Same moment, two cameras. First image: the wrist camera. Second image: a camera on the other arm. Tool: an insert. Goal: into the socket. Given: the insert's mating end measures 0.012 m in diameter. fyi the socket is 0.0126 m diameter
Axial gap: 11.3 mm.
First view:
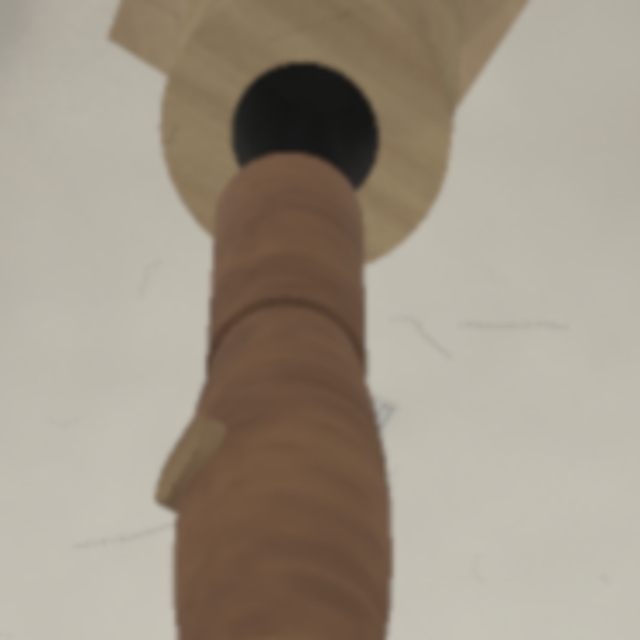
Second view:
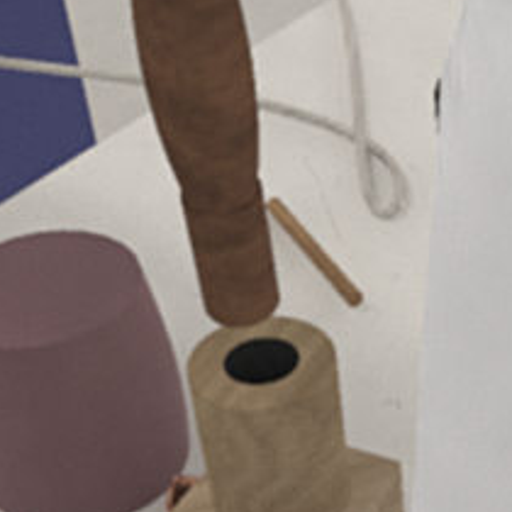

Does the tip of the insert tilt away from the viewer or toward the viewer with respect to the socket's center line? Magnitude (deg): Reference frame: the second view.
Away, 4.9°
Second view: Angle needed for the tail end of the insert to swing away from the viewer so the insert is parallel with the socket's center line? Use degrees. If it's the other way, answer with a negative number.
4.9
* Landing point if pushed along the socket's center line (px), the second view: (251, 360)
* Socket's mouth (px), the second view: (261, 360)
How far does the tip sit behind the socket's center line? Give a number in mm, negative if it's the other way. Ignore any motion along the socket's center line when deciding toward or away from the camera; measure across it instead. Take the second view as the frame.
0
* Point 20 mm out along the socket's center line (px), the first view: (281, 258)
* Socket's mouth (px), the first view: (305, 137)
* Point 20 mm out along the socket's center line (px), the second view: (245, 257)
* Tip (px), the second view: (242, 303)
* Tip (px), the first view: (289, 223)
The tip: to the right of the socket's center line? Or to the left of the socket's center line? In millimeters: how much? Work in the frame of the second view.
Left, 2 mm
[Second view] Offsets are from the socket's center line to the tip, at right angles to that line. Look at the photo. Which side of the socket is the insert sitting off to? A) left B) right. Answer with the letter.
A
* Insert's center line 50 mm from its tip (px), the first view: (282, 615)
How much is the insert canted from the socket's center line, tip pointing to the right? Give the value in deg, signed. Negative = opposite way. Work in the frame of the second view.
1.4
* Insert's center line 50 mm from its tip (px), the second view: (186, 9)
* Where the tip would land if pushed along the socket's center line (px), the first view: (301, 156)
